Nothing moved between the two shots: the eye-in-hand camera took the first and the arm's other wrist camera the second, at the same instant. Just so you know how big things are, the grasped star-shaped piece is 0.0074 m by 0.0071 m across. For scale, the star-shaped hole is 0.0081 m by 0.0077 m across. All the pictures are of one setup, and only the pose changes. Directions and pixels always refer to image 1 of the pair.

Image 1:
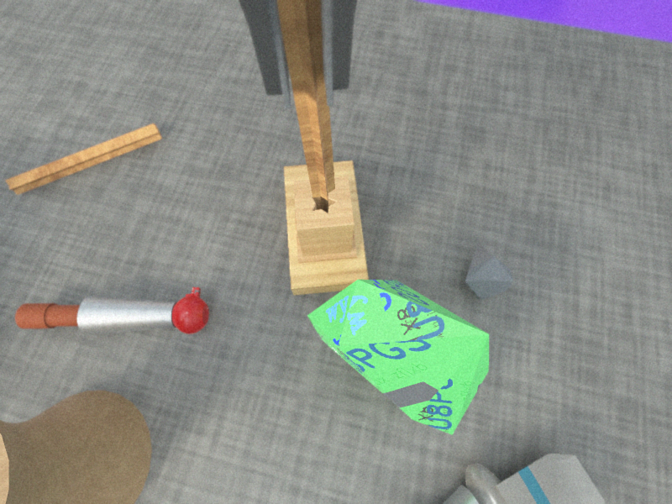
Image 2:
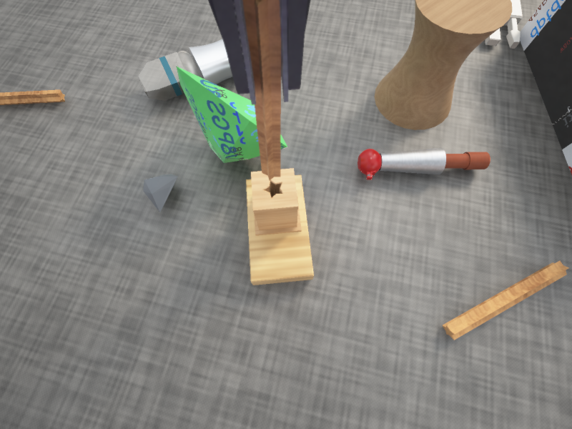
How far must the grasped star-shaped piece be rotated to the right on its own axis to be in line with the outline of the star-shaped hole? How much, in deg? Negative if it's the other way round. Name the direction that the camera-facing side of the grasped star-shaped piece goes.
0.0
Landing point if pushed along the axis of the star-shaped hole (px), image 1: (323, 206)

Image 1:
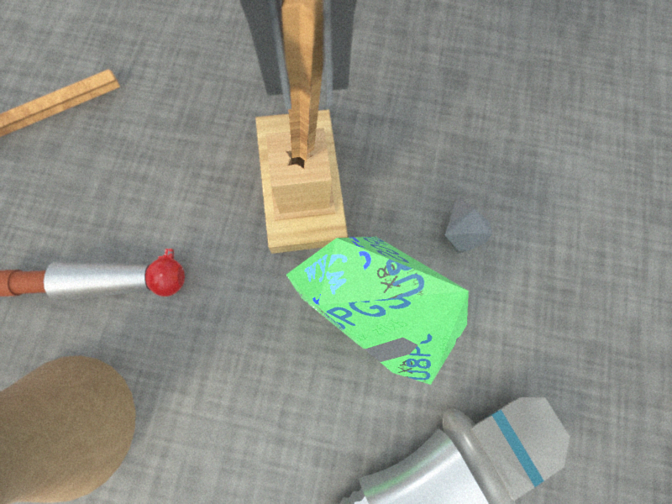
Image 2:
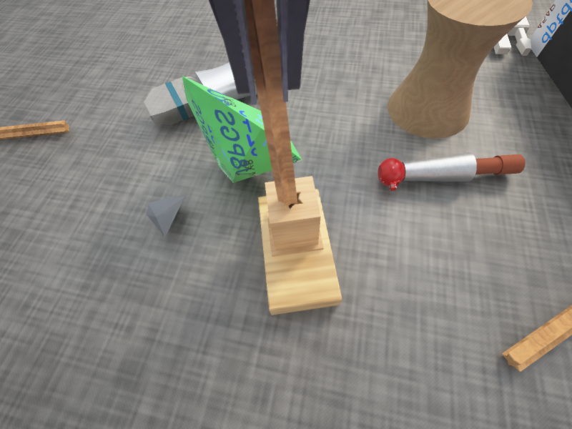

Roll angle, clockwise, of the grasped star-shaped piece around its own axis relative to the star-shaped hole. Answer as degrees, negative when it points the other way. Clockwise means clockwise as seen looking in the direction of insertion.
+2.3
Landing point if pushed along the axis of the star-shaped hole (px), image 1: (301, 152)

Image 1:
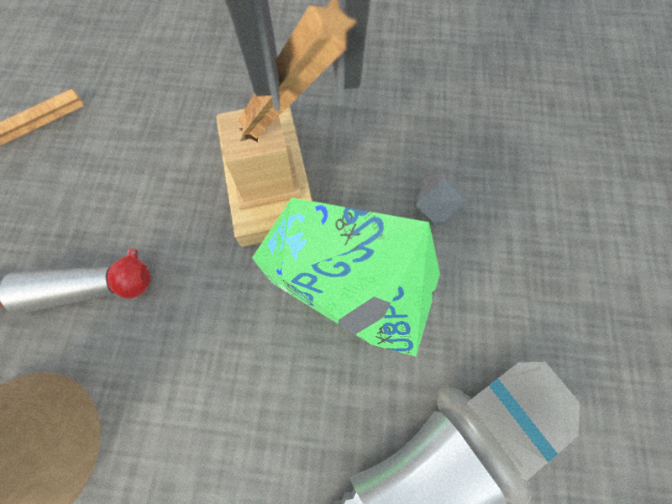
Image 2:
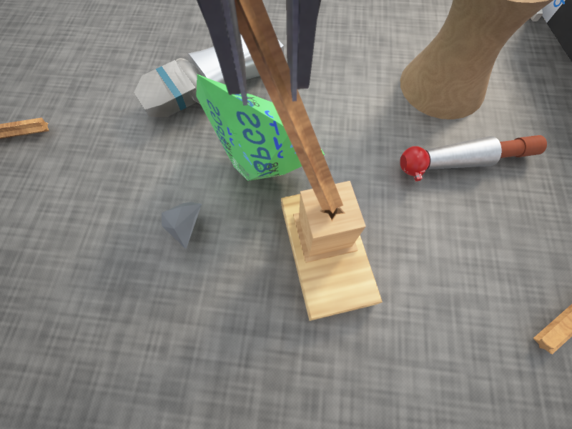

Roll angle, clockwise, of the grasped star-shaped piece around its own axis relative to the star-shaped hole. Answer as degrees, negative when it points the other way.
-3.5
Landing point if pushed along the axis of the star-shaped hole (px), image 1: (251, 131)
